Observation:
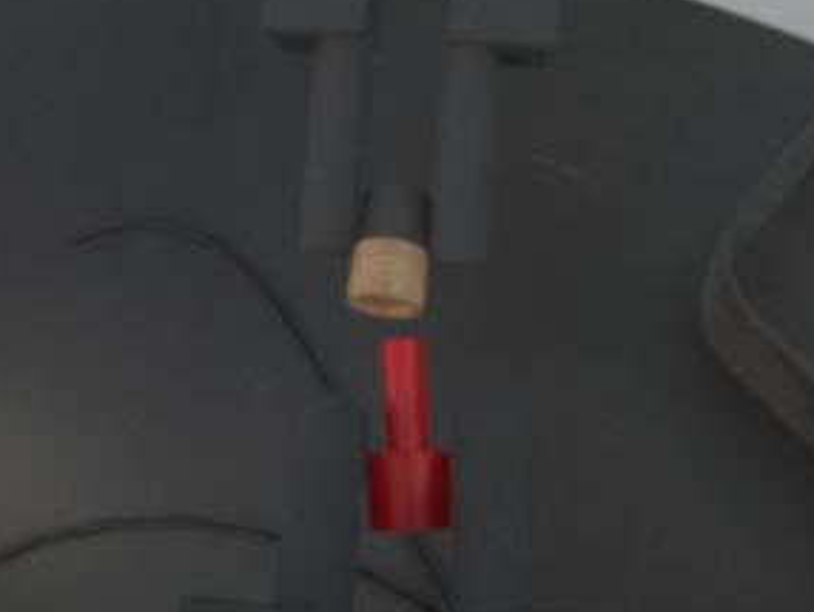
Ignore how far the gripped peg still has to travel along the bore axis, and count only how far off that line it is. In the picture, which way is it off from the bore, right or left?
right
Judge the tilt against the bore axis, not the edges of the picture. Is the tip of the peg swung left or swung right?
It's swung left.
